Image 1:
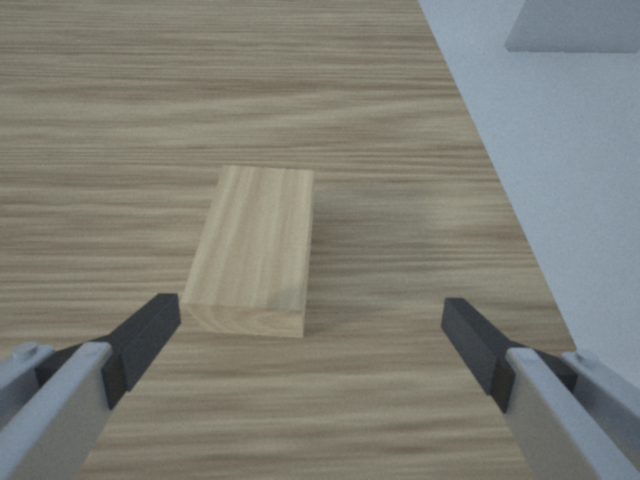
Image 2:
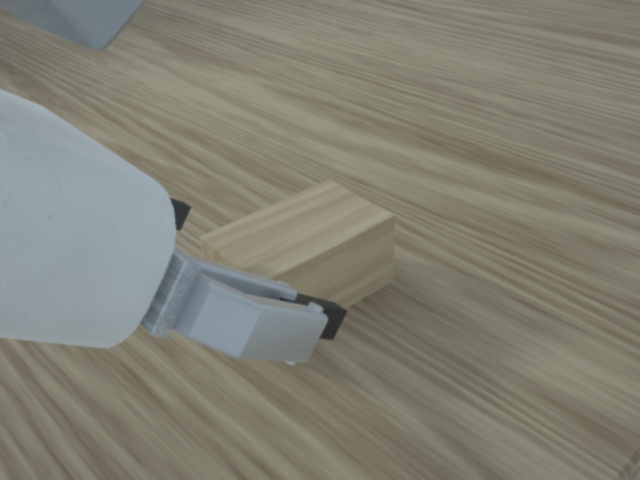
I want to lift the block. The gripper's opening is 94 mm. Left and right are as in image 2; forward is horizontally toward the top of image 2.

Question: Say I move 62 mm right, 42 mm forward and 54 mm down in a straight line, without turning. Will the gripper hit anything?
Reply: Yes.
